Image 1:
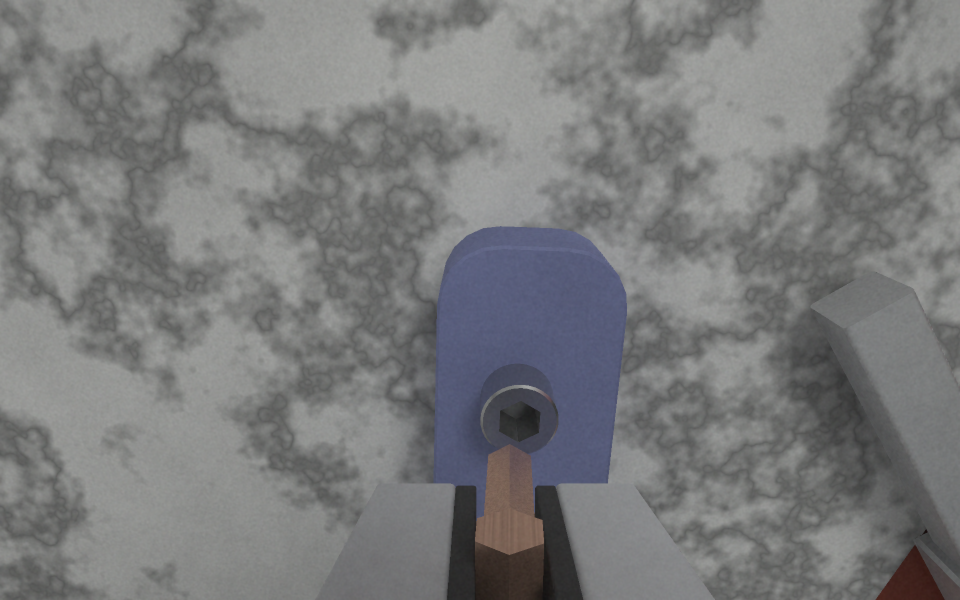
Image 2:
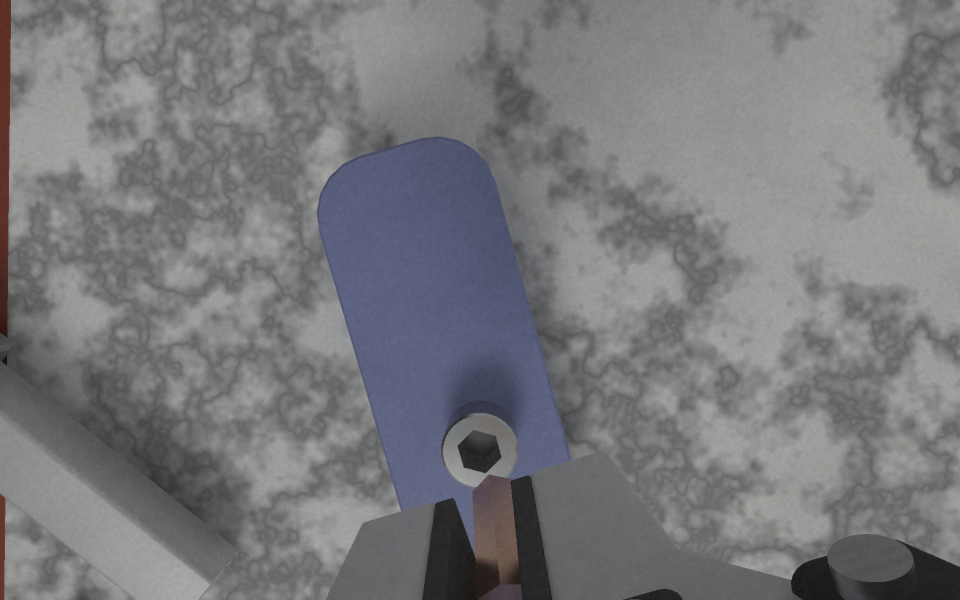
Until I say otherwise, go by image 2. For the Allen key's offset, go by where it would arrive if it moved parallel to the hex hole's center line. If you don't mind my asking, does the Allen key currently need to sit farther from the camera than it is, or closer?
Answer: closer
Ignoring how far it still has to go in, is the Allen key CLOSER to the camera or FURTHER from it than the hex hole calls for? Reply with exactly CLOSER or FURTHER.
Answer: FURTHER
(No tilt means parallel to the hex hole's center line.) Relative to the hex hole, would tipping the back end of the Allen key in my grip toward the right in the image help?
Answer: No
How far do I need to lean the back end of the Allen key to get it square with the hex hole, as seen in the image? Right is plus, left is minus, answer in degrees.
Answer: -3°
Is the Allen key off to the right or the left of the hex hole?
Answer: It's off to the right.
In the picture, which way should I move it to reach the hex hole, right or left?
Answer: left
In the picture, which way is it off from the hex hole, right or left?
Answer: right
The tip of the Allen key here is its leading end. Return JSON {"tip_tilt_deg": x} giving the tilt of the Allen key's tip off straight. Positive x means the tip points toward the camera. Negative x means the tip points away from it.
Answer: {"tip_tilt_deg": 2}
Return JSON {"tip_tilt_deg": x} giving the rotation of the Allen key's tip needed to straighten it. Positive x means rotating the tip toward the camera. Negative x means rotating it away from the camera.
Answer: {"tip_tilt_deg": -2}
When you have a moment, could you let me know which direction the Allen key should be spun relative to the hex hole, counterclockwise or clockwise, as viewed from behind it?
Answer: Clockwise
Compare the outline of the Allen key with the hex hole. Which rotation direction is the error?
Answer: Counterclockwise
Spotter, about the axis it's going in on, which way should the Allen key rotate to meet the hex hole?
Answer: Clockwise
